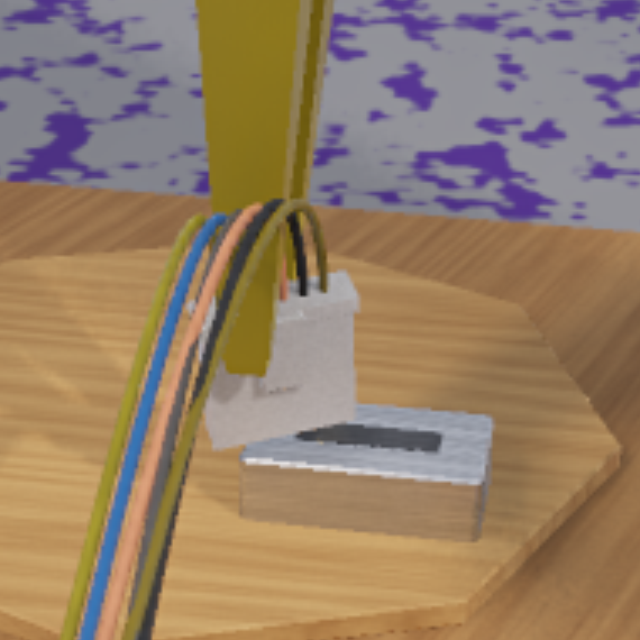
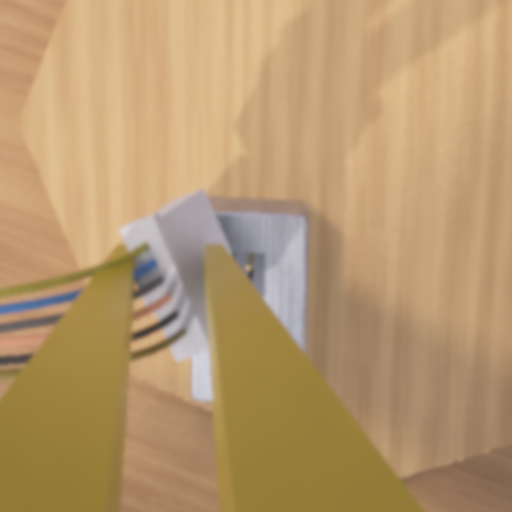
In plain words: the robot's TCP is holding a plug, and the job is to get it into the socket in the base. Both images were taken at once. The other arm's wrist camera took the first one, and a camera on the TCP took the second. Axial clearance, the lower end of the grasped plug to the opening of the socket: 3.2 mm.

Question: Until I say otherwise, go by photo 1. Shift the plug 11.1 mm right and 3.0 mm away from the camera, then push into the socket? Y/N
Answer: No. Swing the plug's rear end 3 deg right and 13 deg away from the camera, pivoting on its leading end. Turn it 26 deg clockwise, as seen from its rear end. Then make that move, and slide it straight in.
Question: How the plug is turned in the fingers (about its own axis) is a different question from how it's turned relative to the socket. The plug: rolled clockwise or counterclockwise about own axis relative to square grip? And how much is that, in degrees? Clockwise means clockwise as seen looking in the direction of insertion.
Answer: counterclockwise, 25 deg
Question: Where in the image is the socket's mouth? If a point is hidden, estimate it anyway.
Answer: (369, 436)
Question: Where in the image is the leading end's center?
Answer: (280, 424)
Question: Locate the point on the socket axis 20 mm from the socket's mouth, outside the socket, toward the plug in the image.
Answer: (373, 293)
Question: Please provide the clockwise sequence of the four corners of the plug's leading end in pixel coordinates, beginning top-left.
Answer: (205, 426), (344, 396), (356, 421), (215, 452)
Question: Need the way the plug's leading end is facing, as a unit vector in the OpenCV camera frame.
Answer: [0.03, 0.74, 0.68]
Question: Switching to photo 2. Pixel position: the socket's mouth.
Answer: (246, 310)
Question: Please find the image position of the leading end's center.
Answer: (214, 248)
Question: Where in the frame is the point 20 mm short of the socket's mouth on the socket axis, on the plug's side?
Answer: (233, 361)
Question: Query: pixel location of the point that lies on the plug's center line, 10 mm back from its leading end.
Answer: (190, 268)
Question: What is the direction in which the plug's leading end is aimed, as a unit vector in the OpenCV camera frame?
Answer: [0.37, -0.13, 0.92]
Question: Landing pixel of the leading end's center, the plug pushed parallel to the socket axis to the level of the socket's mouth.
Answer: (216, 242)
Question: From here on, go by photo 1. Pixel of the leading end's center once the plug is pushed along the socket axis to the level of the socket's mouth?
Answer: (280, 446)
